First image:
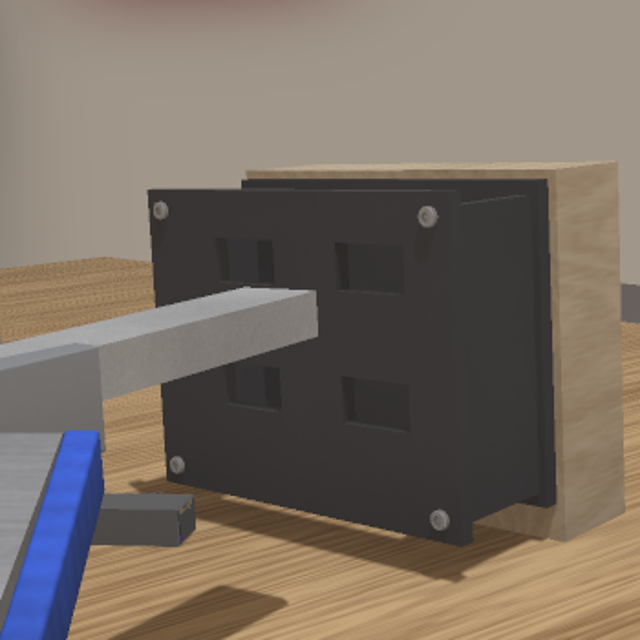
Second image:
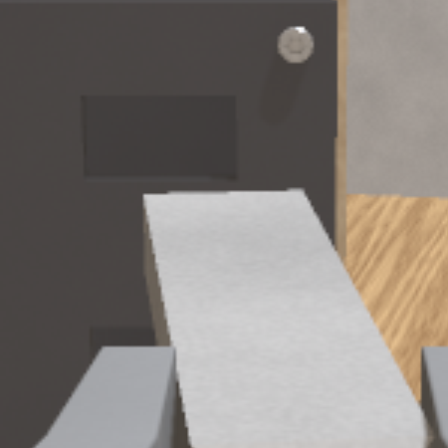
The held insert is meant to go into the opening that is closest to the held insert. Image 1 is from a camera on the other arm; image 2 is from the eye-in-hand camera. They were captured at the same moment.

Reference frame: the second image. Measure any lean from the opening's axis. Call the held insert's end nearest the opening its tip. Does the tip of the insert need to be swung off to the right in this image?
Yes.
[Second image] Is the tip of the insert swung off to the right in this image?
No.
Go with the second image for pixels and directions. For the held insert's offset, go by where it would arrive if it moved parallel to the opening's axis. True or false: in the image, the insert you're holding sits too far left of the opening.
False
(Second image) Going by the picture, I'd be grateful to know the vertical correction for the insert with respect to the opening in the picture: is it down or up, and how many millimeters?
Up, 3.5 mm
